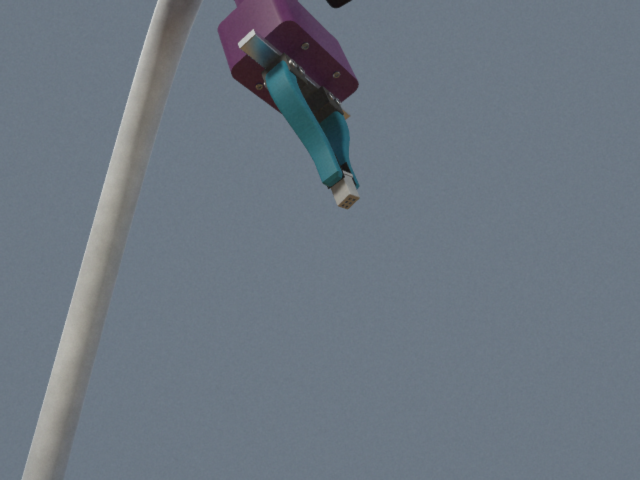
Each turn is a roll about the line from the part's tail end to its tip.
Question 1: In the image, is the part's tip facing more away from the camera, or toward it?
Toward

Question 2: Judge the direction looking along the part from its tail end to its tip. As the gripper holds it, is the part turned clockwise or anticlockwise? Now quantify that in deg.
Clockwise, 12 degrees
